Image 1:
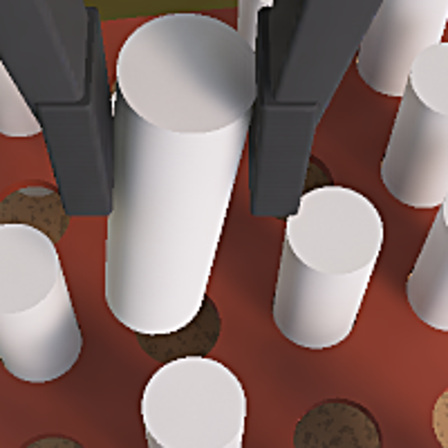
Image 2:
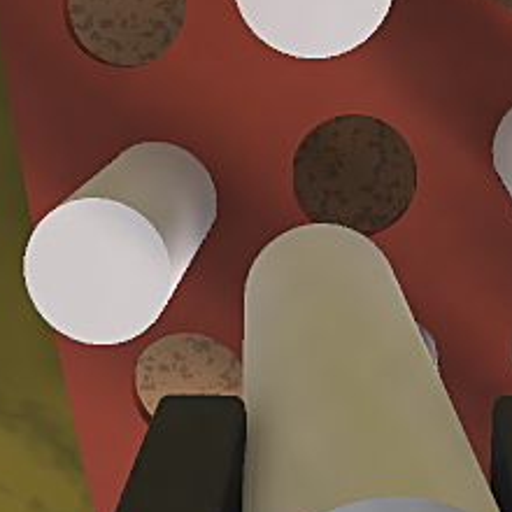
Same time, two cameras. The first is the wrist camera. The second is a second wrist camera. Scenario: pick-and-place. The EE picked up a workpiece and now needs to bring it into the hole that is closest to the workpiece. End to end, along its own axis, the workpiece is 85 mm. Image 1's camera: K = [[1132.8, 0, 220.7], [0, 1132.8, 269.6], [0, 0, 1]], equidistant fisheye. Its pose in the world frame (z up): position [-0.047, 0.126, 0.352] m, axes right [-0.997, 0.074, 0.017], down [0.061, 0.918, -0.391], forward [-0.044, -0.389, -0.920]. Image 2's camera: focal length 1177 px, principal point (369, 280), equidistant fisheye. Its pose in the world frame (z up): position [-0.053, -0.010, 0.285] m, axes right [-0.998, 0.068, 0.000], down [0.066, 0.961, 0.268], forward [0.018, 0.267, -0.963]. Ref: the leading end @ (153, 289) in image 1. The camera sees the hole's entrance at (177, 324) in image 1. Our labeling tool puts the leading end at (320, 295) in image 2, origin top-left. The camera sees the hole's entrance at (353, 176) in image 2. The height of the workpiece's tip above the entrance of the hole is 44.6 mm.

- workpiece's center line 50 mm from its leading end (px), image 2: (349, 437)
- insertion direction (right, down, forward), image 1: [-0.02, 0.39, 0.92]
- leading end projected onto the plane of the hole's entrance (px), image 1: (160, 356)
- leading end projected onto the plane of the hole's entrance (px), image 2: (330, 224)
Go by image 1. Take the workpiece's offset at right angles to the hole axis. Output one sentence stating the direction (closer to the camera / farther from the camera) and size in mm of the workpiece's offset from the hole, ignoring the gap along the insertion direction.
The workpiece is 8 mm closer to the camera.
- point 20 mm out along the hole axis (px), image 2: (352, 199)
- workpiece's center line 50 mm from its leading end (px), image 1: (171, 181)
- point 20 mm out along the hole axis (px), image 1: (175, 295)
